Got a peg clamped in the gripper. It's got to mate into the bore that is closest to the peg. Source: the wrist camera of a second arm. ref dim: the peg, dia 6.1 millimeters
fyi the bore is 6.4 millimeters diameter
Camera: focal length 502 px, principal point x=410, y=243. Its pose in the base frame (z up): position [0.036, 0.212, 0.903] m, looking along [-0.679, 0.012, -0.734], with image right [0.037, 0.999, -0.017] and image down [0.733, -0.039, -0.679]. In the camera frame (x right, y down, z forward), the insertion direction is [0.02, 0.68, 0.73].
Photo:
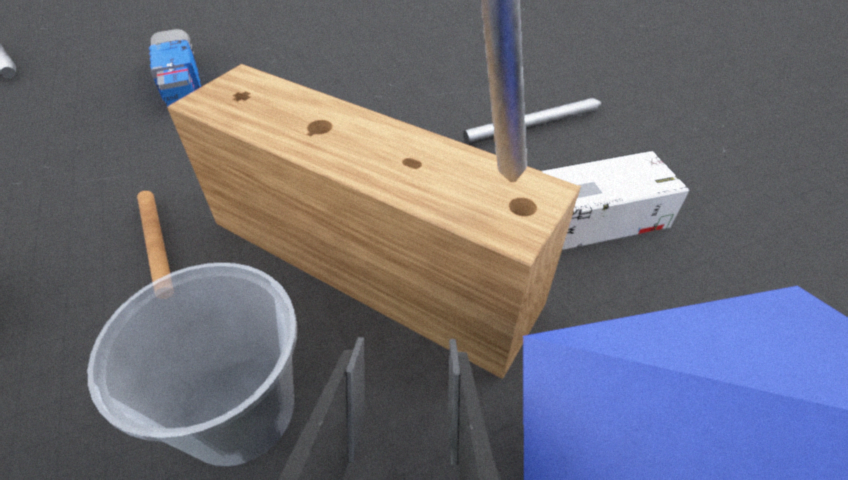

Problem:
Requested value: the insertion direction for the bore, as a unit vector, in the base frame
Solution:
[0.00, 0.00, -1.00]

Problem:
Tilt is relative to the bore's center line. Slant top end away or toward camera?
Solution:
away

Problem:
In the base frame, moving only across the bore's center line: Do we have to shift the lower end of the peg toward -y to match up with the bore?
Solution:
No

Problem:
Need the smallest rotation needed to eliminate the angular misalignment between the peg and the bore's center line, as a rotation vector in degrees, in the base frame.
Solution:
[-11, -1, 0]

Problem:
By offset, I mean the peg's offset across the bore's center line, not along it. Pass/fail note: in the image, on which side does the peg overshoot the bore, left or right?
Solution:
Left

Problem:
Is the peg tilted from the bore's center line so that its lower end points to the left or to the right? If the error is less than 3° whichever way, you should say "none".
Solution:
Right

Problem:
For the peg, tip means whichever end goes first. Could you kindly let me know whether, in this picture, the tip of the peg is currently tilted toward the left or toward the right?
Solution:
The tip is tilted toward the right.
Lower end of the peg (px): x=513, y=179
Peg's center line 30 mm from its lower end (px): x=503, y=51
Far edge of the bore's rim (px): x=524, y=197
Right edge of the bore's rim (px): x=537, y=209
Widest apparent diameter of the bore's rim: 29 px
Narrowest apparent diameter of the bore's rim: 19 px
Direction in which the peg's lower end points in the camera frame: [0.20, 0.64, 0.74]
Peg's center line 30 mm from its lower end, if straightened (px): x=536, y=45
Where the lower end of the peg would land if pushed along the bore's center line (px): x=508, y=206
